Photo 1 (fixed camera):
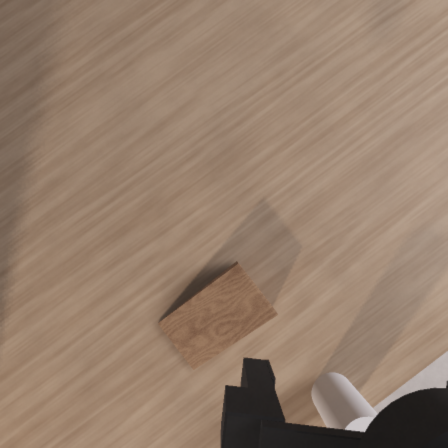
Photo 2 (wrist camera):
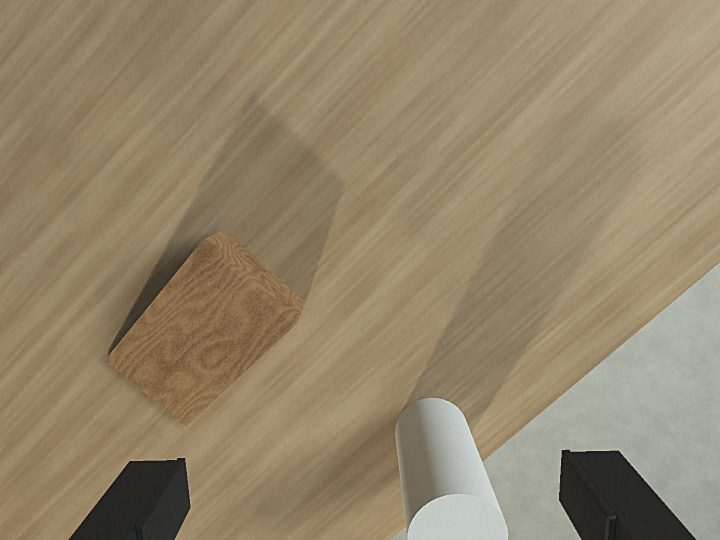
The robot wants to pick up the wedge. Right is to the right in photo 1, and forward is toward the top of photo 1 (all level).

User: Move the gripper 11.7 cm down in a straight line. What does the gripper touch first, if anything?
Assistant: The wedge
